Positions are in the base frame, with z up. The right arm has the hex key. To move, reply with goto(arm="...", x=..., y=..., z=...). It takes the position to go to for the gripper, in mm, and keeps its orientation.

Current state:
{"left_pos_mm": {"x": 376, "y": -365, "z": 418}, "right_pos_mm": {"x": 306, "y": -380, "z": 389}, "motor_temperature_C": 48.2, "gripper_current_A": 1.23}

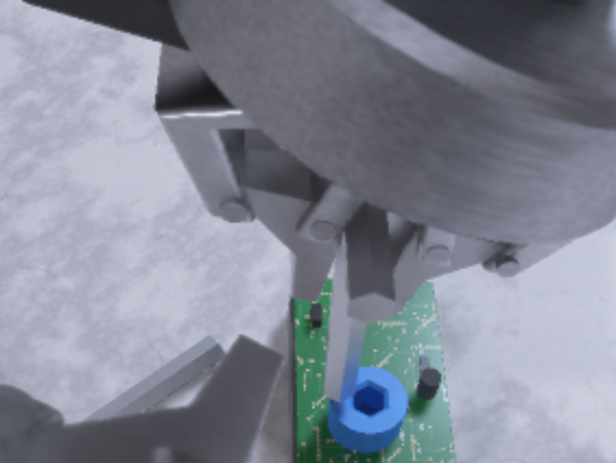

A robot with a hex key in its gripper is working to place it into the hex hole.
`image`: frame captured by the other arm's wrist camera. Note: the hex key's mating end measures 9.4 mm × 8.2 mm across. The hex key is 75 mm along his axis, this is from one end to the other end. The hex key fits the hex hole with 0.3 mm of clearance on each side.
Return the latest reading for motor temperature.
48.2 C

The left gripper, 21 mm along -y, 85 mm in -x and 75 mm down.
goto(arm="left", x=291, y=-386, z=343)
